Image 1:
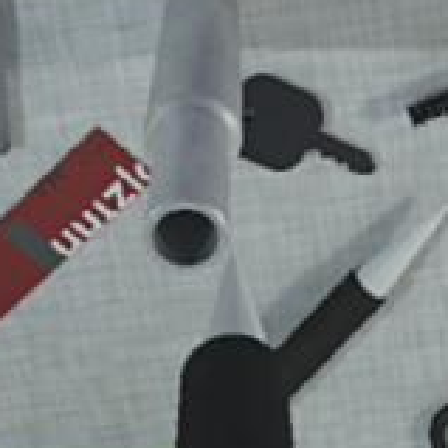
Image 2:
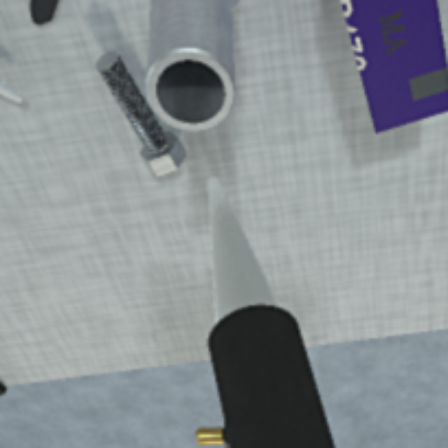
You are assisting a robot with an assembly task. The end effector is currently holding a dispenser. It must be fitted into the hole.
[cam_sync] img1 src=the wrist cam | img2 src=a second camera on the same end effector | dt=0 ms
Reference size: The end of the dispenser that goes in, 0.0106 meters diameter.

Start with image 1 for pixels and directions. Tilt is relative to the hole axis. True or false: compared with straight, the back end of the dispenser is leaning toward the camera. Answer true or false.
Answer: true
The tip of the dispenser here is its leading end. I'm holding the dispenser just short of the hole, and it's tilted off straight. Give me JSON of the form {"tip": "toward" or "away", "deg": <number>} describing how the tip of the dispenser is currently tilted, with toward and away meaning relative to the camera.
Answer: {"tip": "away", "deg": 9}
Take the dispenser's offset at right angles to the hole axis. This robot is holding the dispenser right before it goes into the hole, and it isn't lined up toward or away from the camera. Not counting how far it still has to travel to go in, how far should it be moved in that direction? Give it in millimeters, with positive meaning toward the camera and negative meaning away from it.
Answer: -3.7 mm
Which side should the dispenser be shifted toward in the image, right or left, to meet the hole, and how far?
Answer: Left, 7.7 mm
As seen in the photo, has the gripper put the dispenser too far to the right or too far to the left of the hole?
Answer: It has put it too far to the right.
